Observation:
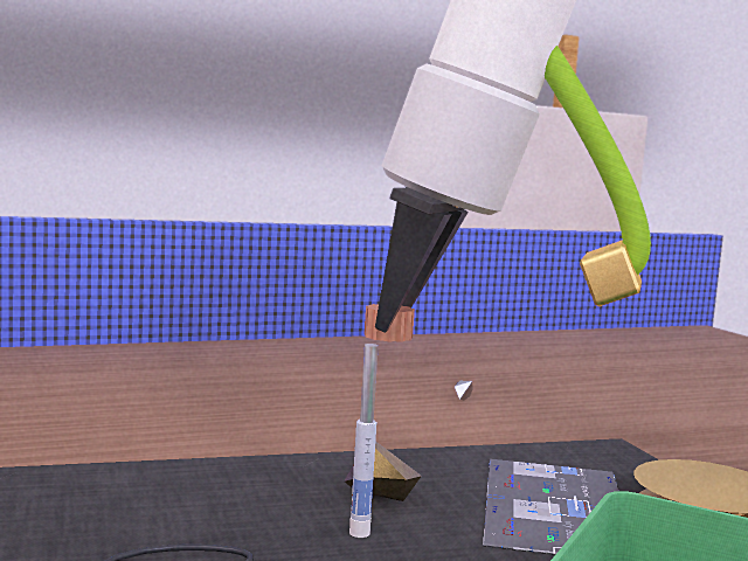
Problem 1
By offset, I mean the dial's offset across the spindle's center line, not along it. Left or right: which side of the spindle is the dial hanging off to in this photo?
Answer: right

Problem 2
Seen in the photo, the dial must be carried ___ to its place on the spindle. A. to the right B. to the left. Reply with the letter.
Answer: B

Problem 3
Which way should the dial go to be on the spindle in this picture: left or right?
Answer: left
